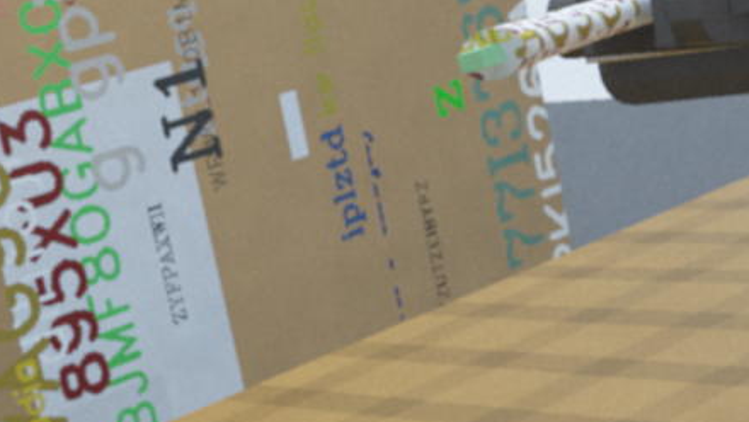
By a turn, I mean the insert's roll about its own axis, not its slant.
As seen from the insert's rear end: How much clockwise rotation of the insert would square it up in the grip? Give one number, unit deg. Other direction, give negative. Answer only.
-7

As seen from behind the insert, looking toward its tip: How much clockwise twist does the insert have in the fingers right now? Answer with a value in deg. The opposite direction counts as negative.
7
